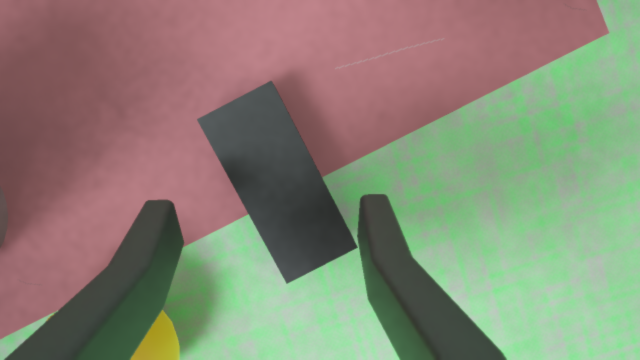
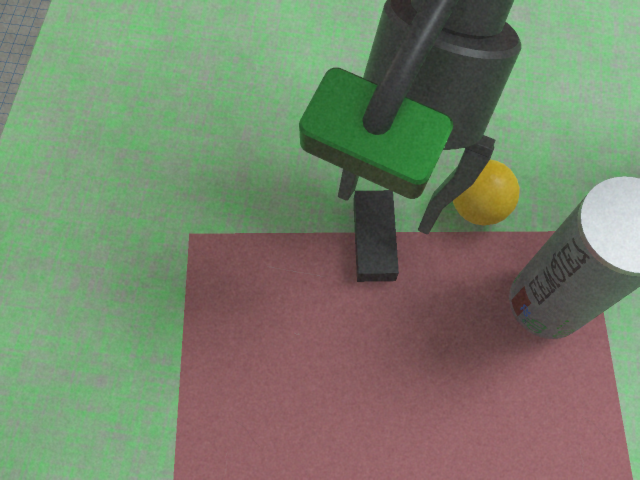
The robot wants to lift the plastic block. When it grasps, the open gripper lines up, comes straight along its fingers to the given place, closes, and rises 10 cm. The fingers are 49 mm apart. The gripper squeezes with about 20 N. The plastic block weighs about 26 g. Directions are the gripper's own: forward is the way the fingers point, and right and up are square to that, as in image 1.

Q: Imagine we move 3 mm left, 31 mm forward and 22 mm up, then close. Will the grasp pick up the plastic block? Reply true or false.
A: false

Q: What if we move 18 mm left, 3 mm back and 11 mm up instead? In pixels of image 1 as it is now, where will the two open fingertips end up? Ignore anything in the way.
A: [94, 202] and [290, 197]

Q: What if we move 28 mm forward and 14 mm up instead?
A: [191, 126] and [350, 123]

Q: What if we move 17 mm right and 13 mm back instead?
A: [236, 257] and [431, 251]

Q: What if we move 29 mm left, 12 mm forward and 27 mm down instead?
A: [114, 264] and [262, 259]

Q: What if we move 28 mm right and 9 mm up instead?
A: [280, 195] and [465, 191]

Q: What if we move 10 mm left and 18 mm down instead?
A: [158, 269] and [323, 264]
